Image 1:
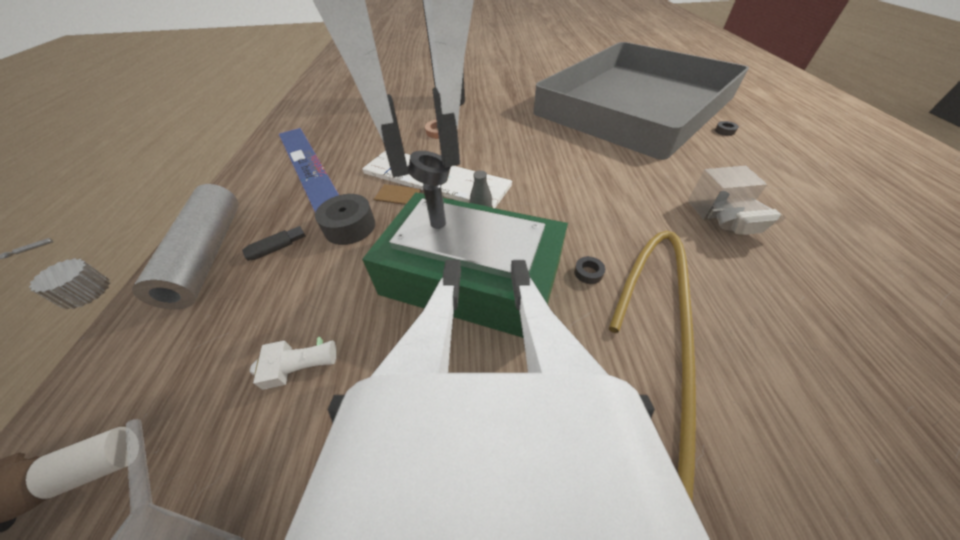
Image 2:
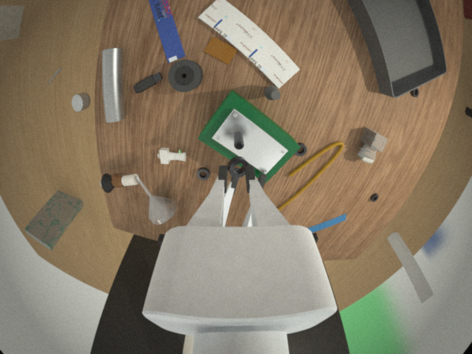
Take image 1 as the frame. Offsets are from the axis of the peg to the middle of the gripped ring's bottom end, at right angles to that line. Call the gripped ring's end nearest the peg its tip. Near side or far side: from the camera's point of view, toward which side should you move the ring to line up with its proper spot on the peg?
Far side
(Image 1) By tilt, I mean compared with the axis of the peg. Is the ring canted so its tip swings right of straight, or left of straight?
Left
